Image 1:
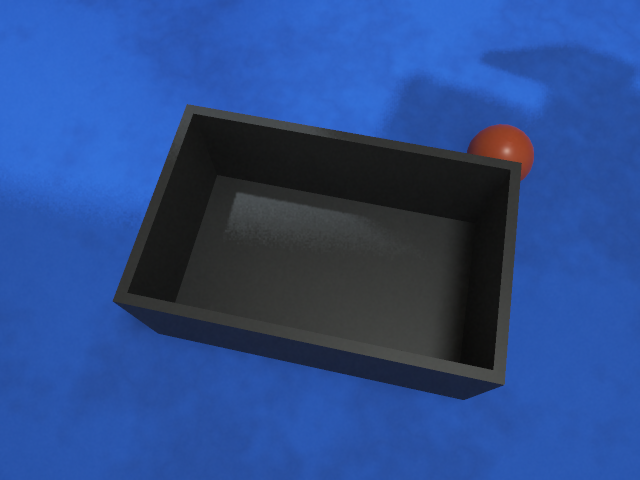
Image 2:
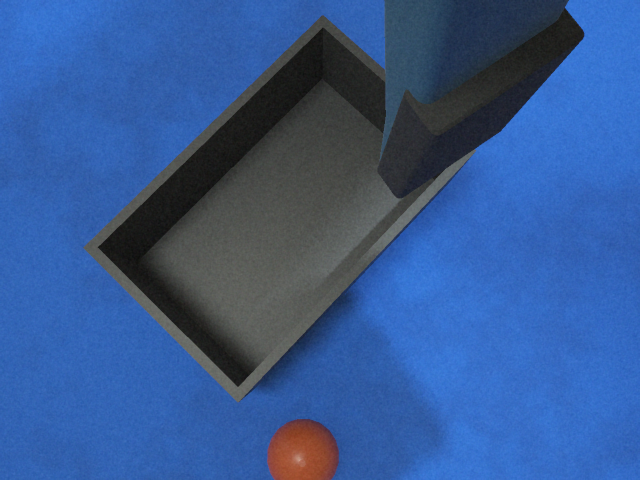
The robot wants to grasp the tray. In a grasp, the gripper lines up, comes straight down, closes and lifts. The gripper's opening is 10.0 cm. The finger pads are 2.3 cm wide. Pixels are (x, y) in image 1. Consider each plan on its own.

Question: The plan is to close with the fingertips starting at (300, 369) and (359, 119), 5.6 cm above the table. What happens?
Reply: The fingers miss it, and close on air.

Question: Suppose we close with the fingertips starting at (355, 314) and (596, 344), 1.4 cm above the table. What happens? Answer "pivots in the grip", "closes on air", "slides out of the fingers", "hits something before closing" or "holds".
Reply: holds

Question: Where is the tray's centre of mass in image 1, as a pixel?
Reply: (327, 259)

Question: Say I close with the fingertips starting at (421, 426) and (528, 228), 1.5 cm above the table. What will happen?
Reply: It slips out as the fingers close.

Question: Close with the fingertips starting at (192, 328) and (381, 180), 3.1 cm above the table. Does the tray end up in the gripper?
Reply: No.

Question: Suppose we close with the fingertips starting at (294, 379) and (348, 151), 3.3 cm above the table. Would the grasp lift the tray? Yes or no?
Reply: Yes

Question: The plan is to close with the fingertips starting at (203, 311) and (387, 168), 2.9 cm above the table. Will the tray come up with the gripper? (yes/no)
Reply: no

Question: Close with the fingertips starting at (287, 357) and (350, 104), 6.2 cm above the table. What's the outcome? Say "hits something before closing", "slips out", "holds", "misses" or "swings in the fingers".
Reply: misses

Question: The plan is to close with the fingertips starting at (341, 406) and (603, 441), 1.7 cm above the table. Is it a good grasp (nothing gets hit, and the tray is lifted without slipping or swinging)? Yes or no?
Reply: No
